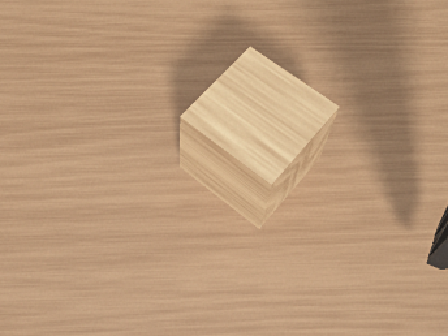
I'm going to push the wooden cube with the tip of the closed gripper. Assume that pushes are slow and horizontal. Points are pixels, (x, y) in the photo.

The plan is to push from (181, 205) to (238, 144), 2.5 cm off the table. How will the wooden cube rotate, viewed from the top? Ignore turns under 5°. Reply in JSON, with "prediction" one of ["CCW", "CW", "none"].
{"prediction": "none"}
